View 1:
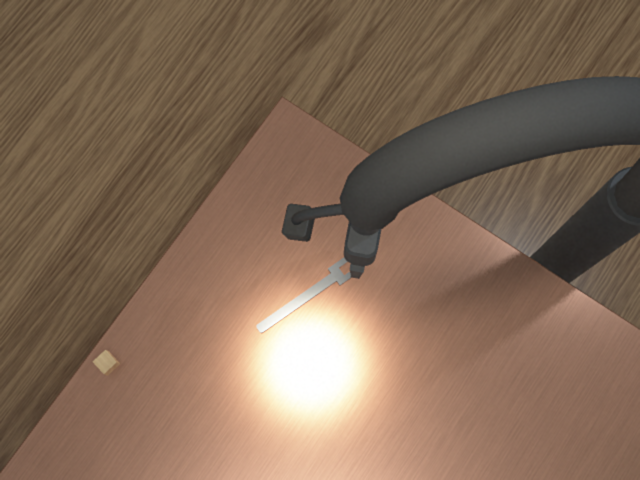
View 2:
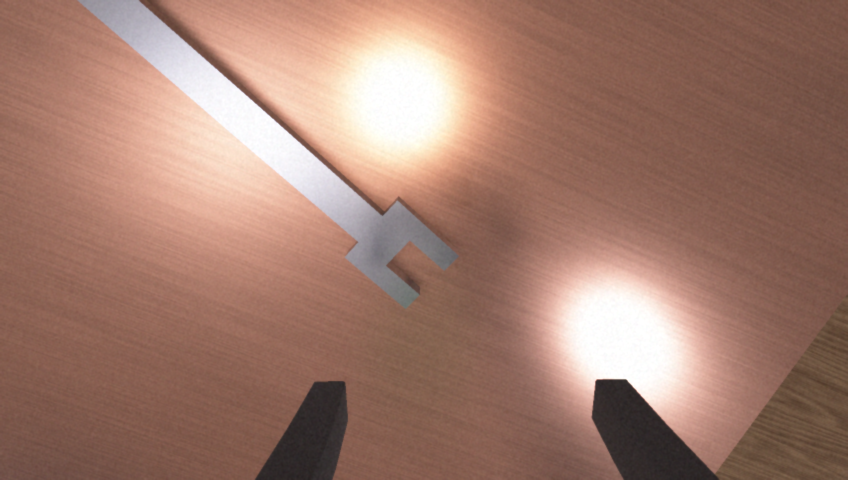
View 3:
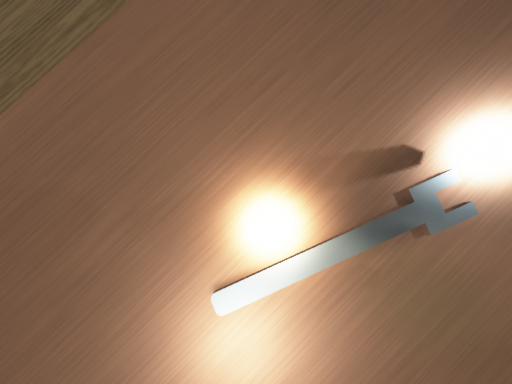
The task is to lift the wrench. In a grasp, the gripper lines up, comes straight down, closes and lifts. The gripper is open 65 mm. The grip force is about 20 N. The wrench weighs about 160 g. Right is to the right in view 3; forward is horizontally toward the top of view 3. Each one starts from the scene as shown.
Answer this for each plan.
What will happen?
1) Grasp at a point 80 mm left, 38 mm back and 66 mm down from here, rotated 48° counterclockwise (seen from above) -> It's held firmly, and lifts cleanly.
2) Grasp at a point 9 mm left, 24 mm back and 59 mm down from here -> The fingers miss it, and close on air.
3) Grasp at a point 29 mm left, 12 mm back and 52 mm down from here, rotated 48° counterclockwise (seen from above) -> The fingers miss it, and close on air.
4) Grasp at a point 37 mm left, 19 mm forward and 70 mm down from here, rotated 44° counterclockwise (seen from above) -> A finger hits the wrench on the way in.
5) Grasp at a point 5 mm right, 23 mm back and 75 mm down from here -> A finger hits the table on the way in.
